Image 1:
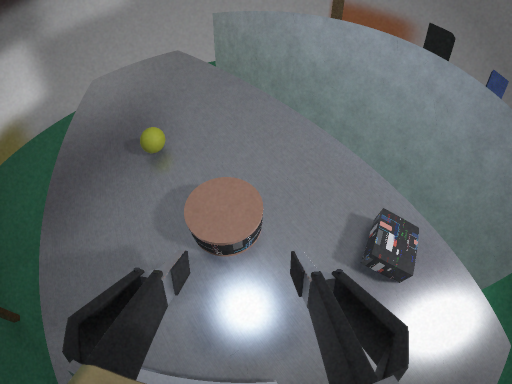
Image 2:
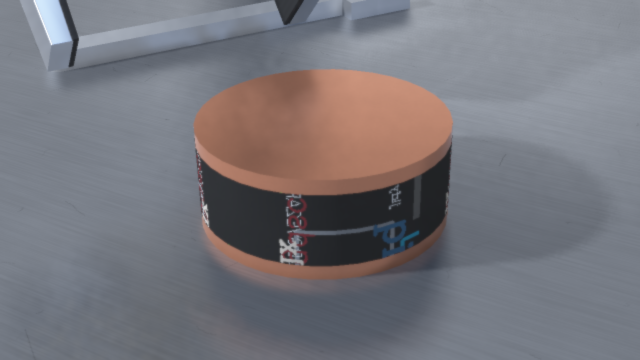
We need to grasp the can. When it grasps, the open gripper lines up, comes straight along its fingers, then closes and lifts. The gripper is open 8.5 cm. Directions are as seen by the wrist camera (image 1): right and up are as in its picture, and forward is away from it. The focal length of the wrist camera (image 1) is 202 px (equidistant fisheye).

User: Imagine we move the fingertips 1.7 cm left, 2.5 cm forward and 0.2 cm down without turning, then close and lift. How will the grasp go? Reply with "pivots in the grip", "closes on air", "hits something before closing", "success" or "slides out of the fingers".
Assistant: closes on air
